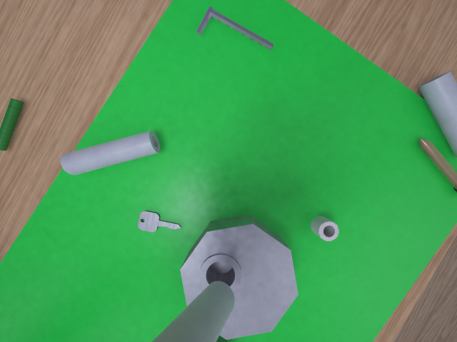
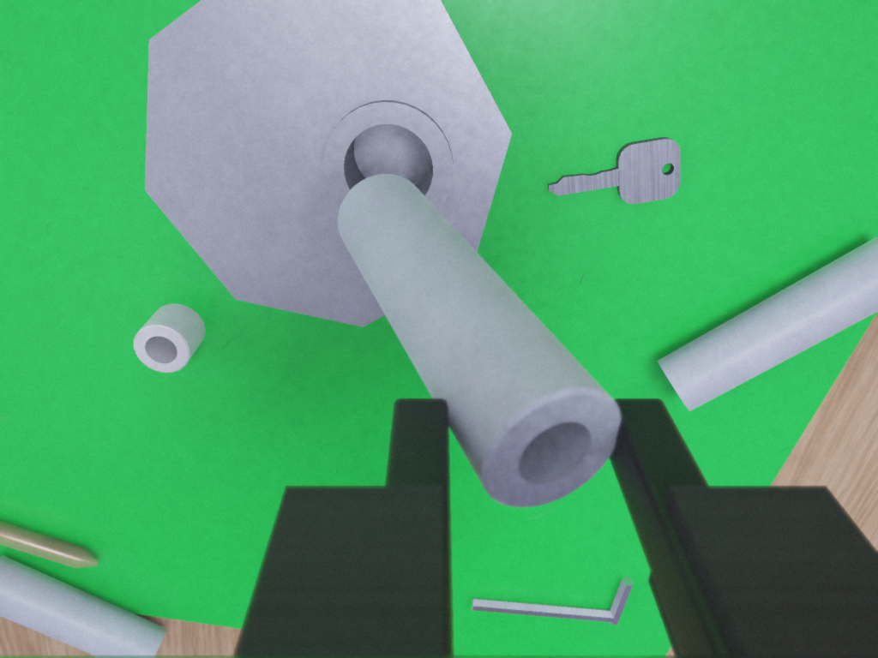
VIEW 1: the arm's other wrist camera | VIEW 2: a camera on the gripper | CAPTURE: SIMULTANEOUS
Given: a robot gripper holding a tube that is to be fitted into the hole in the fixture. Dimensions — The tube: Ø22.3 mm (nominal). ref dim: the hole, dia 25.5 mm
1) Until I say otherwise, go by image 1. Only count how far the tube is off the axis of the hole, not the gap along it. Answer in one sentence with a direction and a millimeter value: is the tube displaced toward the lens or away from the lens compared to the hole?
It is displaced 4 mm toward the lens.
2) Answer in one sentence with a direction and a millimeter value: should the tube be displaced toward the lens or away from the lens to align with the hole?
It should be displaced 4 mm away from the lens.
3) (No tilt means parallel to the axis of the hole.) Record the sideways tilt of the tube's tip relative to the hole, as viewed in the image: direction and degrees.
Right, 18°
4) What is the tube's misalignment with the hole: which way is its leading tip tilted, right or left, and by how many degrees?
Right, 18 degrees
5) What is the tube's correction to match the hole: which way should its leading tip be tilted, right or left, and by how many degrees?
Left, 18 degrees
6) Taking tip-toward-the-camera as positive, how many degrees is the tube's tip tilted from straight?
-12 degrees
